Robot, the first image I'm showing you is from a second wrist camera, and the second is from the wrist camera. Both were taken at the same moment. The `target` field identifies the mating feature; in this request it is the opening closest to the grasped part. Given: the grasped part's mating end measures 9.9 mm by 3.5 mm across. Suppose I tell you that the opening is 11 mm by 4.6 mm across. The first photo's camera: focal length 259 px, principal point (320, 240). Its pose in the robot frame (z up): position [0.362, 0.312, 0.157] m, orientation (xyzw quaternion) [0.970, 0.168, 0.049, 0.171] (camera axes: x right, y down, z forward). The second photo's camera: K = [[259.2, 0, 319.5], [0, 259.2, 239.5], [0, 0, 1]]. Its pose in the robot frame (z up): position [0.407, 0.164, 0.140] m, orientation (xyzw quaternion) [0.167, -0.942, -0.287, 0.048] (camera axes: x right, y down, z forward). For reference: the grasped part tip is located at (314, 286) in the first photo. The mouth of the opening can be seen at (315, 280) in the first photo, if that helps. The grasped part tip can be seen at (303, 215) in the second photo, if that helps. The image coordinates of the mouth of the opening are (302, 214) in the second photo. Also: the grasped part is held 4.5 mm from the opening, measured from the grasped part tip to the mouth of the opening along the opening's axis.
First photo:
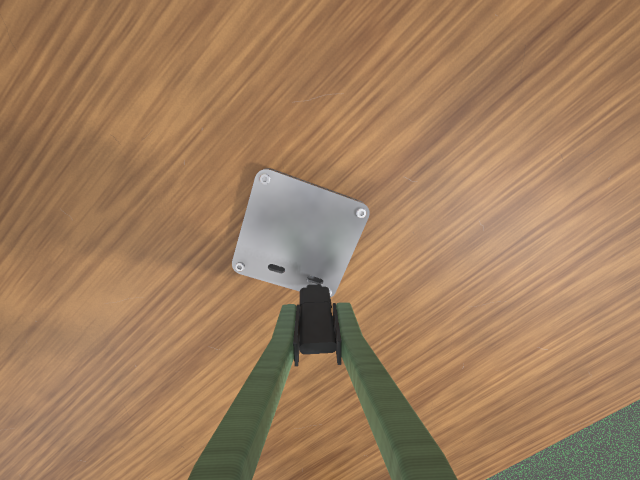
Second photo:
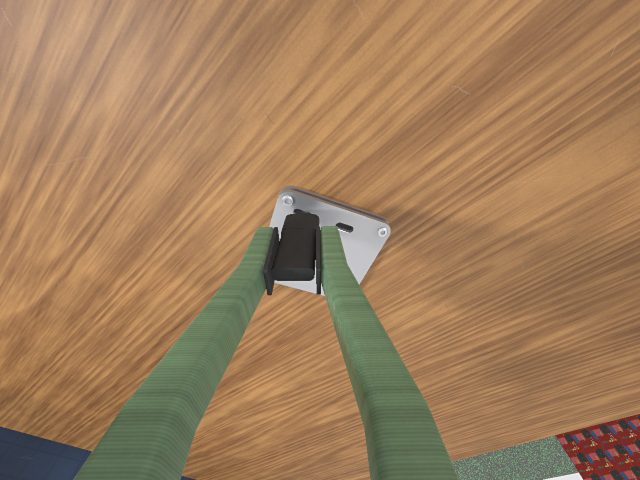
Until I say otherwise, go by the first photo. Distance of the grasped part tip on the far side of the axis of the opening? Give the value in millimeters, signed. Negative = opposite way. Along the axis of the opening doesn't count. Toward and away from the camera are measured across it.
1.8
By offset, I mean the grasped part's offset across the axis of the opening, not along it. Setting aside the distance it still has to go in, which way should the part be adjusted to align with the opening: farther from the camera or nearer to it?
Nearer
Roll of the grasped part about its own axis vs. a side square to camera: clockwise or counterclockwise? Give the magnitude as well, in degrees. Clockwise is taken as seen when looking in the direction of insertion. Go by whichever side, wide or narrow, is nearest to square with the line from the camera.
2° clockwise
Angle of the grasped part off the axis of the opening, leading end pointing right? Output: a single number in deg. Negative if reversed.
-1
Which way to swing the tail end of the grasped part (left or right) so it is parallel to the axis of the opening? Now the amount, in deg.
1° left
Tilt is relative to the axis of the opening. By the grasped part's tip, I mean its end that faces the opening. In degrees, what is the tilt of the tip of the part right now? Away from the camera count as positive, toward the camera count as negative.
-2°
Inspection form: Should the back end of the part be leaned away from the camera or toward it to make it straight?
The back end should be leaned 2° toward the camera.
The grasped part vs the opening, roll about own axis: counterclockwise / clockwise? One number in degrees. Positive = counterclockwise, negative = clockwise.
21
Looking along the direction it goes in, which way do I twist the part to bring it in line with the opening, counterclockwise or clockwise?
Twist it 21° clockwise.
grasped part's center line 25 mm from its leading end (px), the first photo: (315, 311)
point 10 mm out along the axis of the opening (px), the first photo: (315, 288)
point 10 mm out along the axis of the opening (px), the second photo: (301, 223)
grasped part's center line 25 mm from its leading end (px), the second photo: (299, 238)
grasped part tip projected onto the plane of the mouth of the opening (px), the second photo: (303, 211)
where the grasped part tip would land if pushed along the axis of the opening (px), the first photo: (314, 283)
